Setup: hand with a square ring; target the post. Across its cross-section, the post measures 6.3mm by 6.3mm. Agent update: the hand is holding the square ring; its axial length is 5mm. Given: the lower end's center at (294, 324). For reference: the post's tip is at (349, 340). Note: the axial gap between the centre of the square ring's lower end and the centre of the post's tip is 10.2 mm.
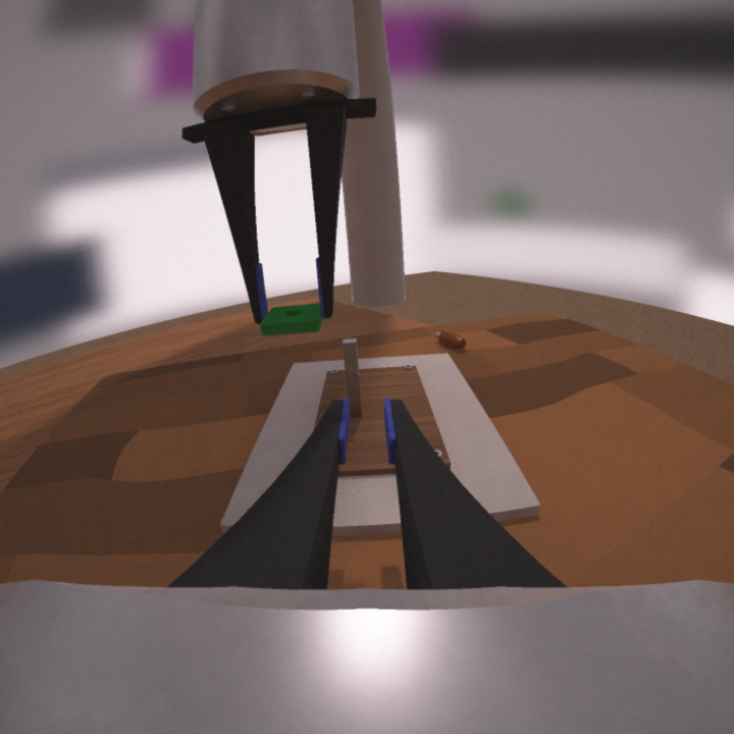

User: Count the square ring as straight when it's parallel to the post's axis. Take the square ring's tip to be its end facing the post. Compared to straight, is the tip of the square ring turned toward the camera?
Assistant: No
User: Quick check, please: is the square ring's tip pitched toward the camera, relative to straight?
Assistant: No
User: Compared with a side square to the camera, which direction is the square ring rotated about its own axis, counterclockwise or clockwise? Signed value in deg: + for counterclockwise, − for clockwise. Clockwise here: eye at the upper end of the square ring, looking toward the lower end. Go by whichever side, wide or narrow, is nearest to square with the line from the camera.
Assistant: -12
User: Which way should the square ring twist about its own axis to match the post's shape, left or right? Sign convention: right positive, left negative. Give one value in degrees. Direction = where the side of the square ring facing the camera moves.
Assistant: 0
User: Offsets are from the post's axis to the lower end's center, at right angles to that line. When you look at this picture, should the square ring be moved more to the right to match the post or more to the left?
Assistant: right
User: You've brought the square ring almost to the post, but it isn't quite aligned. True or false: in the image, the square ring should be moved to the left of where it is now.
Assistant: False
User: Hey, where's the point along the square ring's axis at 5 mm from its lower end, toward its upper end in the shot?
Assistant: (293, 314)
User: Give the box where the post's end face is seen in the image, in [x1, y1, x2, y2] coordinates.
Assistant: [342, 338, 356, 343]
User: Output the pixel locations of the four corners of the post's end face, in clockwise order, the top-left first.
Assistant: (343, 339), (356, 338), (355, 342), (342, 343)
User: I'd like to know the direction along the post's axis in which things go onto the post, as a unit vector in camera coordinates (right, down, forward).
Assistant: [0.06, 0.93, 0.36]
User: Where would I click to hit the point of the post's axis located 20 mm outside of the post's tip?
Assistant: (346, 299)
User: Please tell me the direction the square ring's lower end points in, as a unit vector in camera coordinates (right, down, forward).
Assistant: [0.06, 0.89, 0.44]
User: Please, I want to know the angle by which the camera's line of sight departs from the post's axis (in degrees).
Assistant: 73
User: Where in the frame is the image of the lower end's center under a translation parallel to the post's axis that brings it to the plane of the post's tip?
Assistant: (297, 344)
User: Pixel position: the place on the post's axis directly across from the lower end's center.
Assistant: (347, 320)
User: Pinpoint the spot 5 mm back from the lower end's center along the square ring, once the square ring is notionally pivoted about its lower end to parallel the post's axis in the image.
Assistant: (293, 313)
